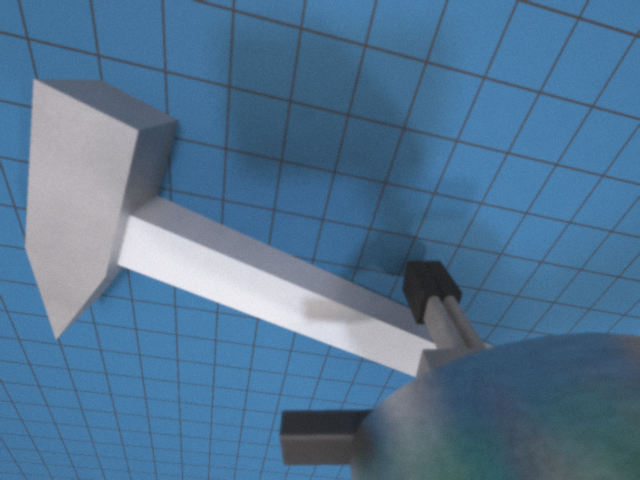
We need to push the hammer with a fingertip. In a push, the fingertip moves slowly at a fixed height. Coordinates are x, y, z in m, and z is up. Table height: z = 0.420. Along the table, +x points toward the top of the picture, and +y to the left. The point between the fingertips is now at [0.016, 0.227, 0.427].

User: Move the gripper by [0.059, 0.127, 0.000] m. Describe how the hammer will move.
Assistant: It slides, and turns counterclockwise by about 40° (seen from above).

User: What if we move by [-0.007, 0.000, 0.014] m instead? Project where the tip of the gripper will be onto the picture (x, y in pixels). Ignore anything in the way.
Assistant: [429, 312]
